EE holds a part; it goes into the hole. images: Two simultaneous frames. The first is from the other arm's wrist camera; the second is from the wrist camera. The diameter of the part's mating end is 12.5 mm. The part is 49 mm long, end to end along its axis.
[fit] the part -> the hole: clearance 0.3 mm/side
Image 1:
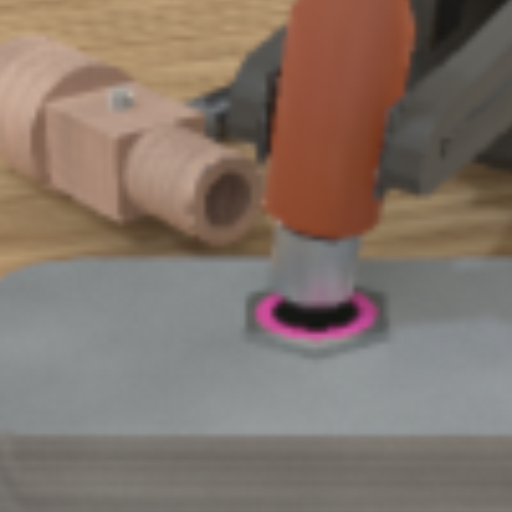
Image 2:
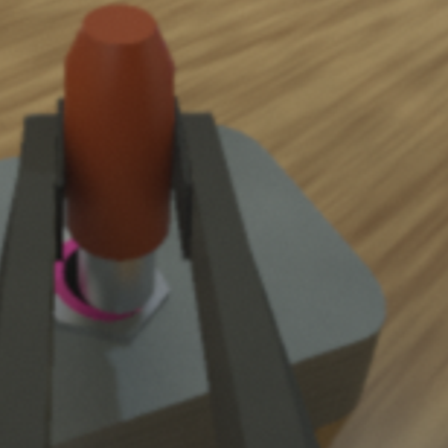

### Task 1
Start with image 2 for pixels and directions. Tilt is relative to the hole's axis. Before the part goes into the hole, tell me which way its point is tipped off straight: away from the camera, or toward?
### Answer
Away
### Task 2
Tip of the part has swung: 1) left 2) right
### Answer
2
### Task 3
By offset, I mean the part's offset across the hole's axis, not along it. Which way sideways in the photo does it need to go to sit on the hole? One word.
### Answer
left
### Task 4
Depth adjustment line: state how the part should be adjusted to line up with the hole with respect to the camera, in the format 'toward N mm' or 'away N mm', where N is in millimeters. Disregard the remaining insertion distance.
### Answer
away 2.6 mm
